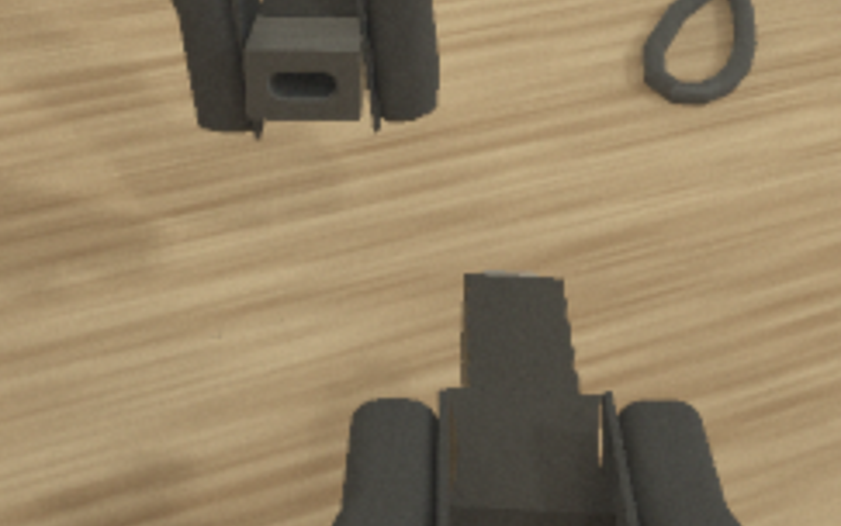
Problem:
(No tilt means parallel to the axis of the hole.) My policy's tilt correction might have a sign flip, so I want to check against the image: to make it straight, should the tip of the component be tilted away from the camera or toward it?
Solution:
The tip should be tilted toward the camera.

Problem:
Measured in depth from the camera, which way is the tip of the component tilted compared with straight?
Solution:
Away from the camera

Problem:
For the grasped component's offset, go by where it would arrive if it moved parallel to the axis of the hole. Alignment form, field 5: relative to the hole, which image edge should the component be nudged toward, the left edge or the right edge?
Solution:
Left edge

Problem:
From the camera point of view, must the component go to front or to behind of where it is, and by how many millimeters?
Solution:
To front, 8.6 mm

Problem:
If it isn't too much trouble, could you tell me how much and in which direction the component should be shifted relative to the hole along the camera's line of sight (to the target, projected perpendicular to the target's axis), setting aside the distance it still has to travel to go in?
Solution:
8.6 mm toward the camera

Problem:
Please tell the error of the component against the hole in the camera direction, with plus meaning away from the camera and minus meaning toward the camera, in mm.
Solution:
+8.6 mm
